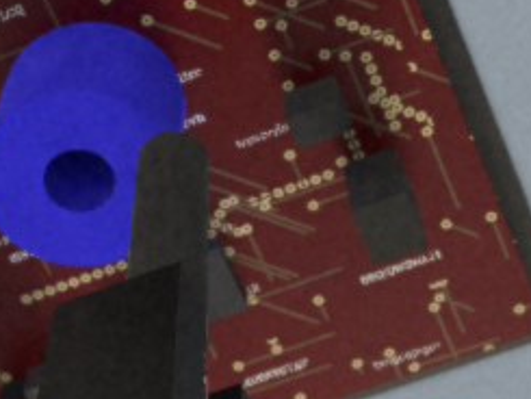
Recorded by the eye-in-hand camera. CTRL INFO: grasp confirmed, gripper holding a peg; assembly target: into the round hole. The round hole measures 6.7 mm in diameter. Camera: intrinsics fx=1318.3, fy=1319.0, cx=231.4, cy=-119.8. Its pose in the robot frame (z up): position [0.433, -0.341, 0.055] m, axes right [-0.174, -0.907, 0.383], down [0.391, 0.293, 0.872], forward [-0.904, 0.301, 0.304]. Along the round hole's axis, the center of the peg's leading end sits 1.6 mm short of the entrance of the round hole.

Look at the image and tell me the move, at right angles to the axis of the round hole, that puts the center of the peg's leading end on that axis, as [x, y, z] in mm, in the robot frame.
[1.7, 9.1, -0.7]

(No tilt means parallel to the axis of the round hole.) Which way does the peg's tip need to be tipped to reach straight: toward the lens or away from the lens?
Away from the lens, by 2°.

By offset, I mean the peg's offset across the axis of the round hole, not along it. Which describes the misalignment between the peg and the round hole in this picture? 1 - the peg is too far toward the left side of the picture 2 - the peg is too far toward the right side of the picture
2

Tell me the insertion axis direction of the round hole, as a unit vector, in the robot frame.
[-0.98, 0.19, 0.00]

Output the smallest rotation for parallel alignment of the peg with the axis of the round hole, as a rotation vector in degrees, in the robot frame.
[0, 2, 0]

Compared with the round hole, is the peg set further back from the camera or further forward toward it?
Further forward

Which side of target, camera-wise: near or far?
Near.
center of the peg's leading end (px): (173, 162)
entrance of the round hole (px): (79, 180)
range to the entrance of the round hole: 12.6 cm
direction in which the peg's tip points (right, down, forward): [-0.01, -0.37, 0.93]
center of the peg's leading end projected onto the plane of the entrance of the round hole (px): (174, 153)
